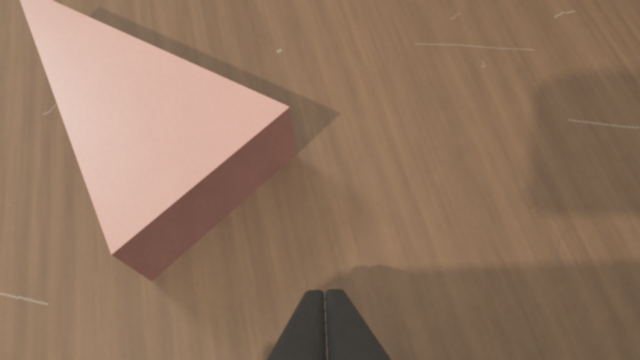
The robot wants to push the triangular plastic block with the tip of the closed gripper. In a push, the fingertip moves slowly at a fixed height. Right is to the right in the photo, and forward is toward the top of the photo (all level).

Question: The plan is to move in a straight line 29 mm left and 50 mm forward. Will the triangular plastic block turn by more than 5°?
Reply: Yes

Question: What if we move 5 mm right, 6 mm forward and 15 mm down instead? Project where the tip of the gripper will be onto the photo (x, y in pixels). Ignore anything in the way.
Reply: (342, 286)
